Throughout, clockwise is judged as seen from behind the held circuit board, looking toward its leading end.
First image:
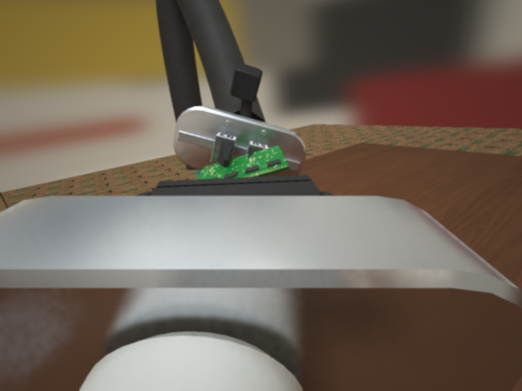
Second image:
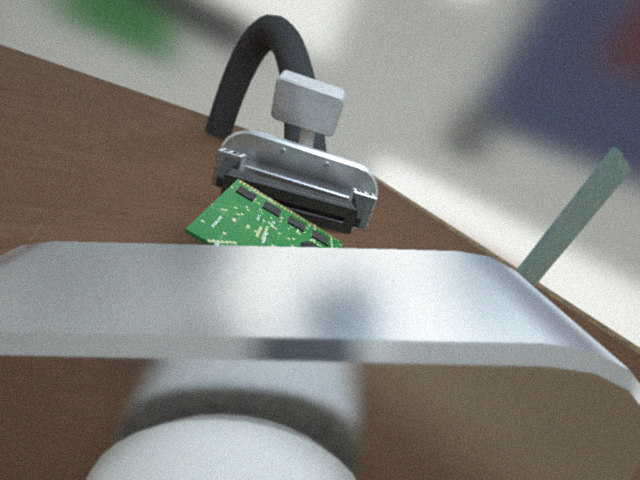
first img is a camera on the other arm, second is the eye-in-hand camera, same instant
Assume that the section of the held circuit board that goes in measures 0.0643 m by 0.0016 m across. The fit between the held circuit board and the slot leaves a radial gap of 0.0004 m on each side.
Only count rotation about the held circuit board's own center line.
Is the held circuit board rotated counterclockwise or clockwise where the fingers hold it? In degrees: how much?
clockwise, 31 degrees
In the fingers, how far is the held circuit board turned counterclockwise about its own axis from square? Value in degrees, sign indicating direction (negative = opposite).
-31
